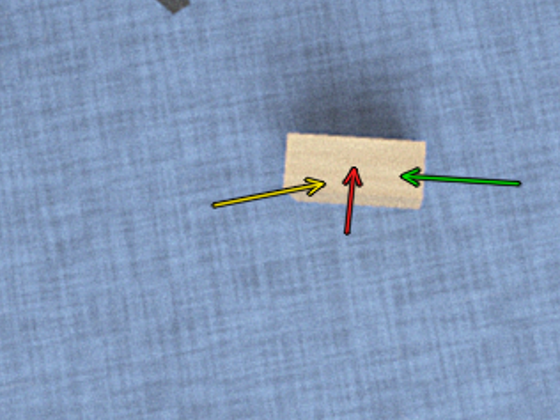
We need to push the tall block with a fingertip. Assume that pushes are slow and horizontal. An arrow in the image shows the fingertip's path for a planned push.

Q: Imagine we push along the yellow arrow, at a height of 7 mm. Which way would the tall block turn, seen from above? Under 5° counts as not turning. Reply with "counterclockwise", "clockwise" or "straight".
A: straight
